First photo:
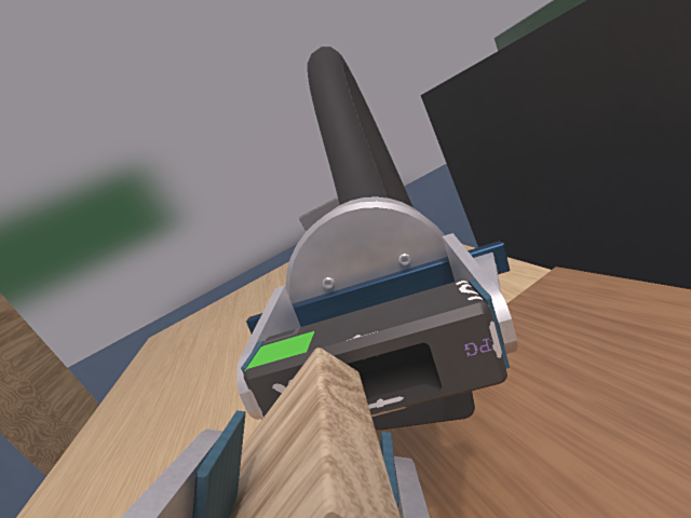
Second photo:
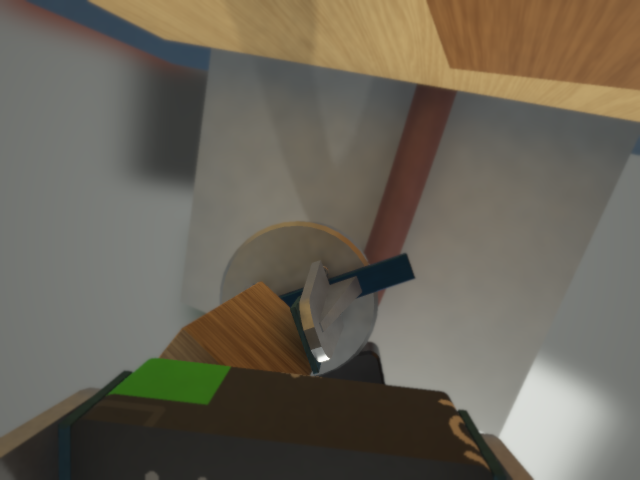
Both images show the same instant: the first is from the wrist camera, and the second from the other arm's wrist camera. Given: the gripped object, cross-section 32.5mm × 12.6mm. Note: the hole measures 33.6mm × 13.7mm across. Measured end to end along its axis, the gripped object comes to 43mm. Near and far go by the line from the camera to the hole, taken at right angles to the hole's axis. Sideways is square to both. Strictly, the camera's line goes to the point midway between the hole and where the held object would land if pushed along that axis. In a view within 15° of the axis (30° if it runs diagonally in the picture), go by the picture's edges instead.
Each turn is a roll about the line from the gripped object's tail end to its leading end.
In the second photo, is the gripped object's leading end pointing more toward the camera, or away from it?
toward
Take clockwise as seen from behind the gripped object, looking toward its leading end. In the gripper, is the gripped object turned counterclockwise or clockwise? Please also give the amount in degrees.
29 degrees clockwise
